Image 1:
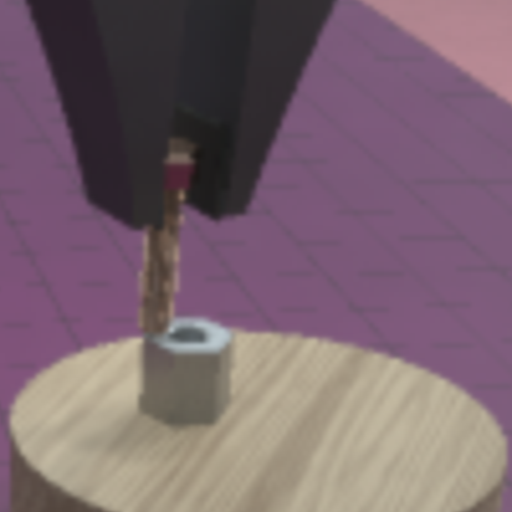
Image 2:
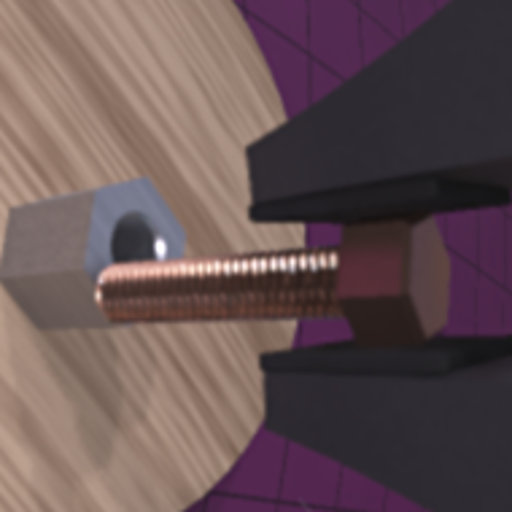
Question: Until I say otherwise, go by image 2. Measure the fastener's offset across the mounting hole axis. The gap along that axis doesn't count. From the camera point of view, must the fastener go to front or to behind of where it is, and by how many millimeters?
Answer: To behind, 4.3 mm

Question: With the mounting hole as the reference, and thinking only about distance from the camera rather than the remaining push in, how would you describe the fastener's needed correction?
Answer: Further from the camera

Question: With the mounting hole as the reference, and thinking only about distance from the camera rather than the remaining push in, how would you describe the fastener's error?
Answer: Closer to the camera than the target

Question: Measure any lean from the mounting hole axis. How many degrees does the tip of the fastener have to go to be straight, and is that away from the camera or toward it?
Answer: 4°, away from the camera

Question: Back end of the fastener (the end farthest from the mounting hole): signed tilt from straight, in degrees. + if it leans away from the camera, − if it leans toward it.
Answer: 4°

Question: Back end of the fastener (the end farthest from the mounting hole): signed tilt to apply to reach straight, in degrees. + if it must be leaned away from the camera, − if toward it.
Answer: -4°

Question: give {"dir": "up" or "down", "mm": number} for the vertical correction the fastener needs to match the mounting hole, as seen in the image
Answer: {"dir": "up", "mm": 4.1}
